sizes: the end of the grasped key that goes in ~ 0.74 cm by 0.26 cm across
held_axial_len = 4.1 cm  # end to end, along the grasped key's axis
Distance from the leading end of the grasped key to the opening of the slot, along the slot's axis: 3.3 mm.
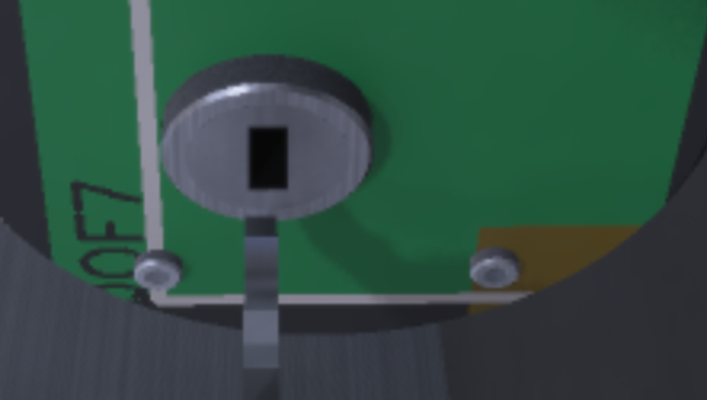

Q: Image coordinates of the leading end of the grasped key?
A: (261, 225)
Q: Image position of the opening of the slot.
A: (267, 158)
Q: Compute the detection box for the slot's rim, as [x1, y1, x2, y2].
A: [247, 125, 288, 189]
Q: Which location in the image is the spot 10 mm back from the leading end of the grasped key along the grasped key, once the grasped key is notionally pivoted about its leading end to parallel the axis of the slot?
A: (262, 342)
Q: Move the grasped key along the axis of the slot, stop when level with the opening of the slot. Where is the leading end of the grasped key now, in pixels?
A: (260, 191)
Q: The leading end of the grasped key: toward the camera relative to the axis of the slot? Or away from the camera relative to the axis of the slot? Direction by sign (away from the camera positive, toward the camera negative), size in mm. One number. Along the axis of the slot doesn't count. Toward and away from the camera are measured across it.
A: 4.2
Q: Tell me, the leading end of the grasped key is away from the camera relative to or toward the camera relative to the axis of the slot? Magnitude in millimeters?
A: away, 4.2 mm
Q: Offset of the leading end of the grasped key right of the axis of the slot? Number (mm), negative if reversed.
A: -0.6
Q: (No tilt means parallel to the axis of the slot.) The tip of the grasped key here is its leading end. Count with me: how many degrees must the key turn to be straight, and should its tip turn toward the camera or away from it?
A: 4 degrees, toward the camera.
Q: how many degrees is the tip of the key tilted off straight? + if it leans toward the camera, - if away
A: -4°
